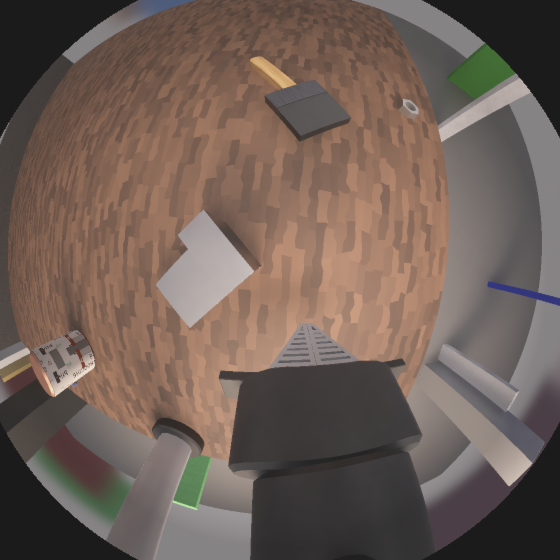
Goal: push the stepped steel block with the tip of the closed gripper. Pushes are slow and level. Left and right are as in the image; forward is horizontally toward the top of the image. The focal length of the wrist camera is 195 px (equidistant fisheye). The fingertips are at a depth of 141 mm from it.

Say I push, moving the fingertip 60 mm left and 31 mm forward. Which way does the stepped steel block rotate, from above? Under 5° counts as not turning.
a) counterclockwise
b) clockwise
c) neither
c
